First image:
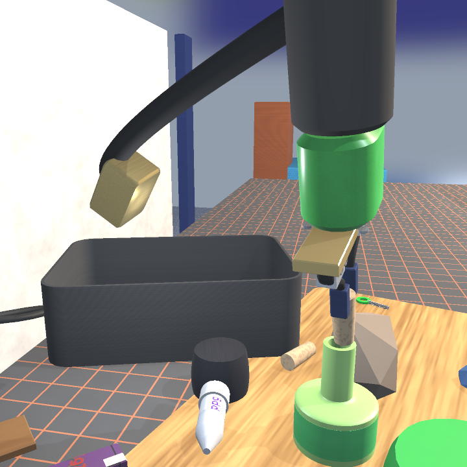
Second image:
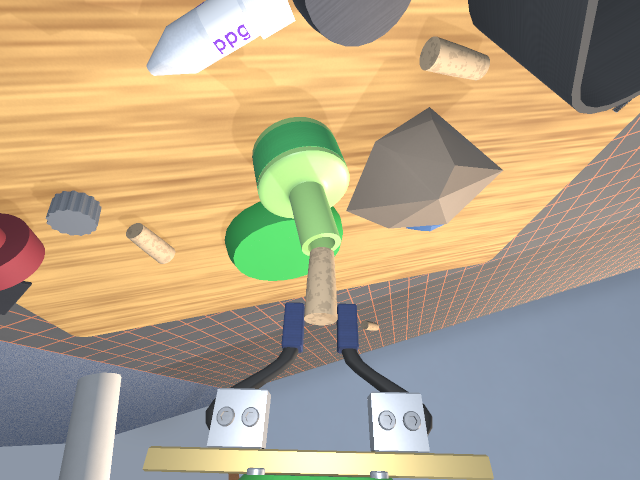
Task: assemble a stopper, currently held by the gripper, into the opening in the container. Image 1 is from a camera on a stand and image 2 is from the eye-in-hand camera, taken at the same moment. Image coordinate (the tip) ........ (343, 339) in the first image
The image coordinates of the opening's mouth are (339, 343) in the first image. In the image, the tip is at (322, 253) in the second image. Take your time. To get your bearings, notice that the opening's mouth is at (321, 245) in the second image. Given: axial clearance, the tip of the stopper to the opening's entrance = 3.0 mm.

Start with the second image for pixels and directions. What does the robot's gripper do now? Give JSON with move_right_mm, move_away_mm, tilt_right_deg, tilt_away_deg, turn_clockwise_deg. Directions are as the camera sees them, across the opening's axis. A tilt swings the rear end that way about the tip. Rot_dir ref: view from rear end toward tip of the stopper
{"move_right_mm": 0.9, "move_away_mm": -2.2, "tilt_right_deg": 14, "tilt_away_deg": 3, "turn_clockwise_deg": 0}
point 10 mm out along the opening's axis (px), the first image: (340, 326)
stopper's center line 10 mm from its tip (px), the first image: (343, 325)
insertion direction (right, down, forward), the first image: [0.00, 0.97, 0.24]
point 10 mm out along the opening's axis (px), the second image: (326, 263)
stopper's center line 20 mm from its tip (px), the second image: (321, 293)
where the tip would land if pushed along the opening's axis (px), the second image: (320, 248)
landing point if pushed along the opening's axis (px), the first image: (343, 344)
